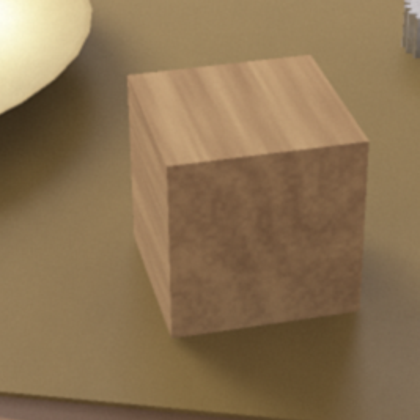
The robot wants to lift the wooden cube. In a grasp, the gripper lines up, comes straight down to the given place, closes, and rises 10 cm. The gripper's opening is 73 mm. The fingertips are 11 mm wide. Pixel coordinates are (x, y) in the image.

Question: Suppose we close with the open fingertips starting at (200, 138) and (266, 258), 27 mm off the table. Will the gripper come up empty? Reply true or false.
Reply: false
